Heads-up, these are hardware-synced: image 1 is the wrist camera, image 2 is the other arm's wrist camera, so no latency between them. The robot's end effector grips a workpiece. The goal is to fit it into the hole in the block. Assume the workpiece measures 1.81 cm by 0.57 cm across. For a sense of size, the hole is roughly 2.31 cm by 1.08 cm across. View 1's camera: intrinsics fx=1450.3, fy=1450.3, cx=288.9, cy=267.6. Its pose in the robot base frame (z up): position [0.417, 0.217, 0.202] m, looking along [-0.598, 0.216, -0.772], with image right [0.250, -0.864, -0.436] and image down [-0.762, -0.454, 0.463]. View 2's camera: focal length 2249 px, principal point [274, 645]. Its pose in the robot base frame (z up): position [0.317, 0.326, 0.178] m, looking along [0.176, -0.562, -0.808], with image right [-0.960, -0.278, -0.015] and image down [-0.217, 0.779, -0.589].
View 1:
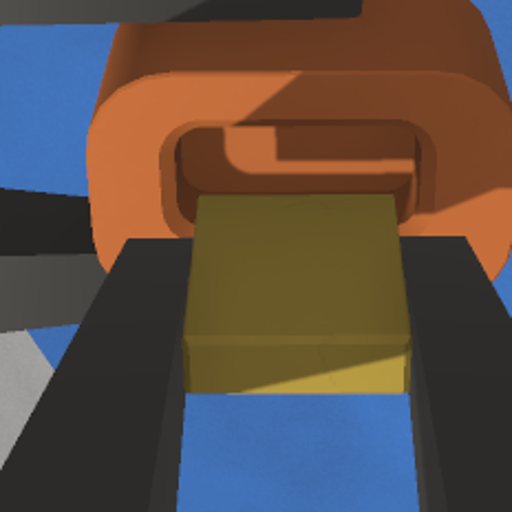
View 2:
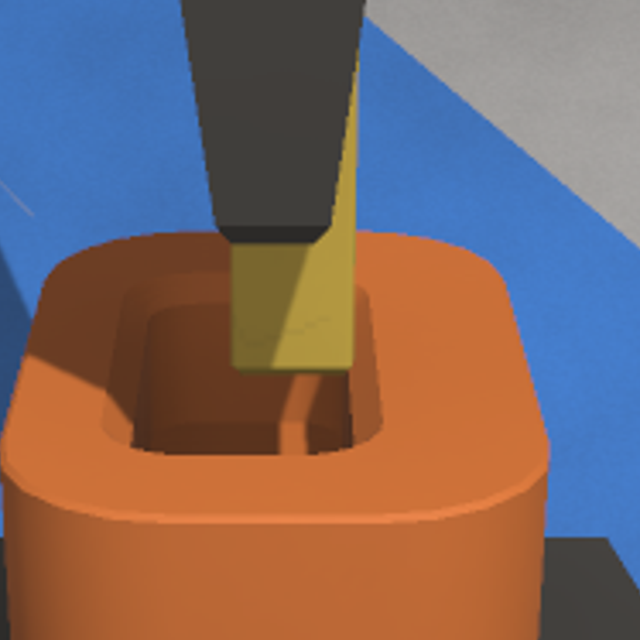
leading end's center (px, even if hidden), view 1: [296, 218]
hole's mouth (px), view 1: [297, 184]
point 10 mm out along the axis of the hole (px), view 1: [298, 238]
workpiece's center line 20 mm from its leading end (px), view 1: [296, 340]
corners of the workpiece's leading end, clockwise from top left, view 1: [202, 196], [389, 195], [388, 241], [204, 242]
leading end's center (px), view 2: [291, 313]
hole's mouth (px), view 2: [244, 354]
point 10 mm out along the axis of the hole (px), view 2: [242, 163]
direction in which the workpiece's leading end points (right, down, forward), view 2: [0.00, 0.88, 0.47]
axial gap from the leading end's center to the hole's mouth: 2.3 mm
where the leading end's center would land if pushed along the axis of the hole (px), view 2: [291, 356]
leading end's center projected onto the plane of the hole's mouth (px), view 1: [296, 206]

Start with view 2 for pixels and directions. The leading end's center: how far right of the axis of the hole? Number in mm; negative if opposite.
2.4

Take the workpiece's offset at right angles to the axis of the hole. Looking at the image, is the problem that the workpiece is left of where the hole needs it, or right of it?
It's right of it.

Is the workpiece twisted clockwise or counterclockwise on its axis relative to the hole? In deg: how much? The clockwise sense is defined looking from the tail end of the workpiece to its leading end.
0 degrees

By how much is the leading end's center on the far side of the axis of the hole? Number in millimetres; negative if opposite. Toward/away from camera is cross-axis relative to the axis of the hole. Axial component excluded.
-0.2
